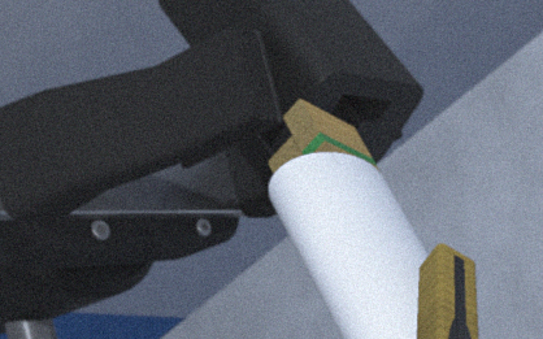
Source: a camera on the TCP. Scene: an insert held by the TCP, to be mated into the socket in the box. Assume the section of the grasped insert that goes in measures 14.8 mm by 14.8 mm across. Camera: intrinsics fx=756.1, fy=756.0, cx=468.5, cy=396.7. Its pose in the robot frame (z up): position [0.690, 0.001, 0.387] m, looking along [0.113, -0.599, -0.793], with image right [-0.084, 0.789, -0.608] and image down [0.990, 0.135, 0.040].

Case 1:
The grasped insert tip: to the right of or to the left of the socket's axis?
left
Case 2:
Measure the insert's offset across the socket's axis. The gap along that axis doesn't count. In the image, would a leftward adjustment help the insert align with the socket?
No
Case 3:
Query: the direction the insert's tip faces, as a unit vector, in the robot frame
[-0.75, -0.66, 0.02]
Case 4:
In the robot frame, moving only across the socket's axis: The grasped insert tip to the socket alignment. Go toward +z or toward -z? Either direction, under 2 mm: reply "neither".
-z
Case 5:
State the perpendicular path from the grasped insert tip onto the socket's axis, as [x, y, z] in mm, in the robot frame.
[-0.7, -6.4, -28.0]
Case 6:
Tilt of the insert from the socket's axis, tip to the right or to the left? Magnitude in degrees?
right, 7°
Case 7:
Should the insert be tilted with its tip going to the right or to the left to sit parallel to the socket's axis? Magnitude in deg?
left, 7°
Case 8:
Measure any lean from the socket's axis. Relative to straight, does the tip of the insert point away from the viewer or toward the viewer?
away
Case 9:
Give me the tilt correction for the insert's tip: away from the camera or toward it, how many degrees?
Toward the camera, 7°
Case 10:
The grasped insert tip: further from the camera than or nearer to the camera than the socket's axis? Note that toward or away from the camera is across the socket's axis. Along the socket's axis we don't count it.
nearer
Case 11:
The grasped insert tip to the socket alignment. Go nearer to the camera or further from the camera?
further
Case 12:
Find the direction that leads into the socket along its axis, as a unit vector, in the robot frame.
[-0.70, -0.70, 0.18]
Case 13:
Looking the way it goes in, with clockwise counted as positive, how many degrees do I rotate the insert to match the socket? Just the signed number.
-12
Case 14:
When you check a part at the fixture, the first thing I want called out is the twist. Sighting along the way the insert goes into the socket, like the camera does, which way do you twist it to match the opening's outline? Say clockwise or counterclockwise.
counterclockwise
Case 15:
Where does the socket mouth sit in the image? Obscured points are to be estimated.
(350, 127)
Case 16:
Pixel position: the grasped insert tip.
(301, 138)
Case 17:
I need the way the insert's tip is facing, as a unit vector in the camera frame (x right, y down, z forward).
[-0.47, -0.83, 0.30]
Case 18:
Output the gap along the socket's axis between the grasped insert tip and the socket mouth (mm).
12.4 mm
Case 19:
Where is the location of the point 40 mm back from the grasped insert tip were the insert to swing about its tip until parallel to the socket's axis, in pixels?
(426, 299)
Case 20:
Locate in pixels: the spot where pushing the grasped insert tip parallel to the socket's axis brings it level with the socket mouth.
(265, 93)
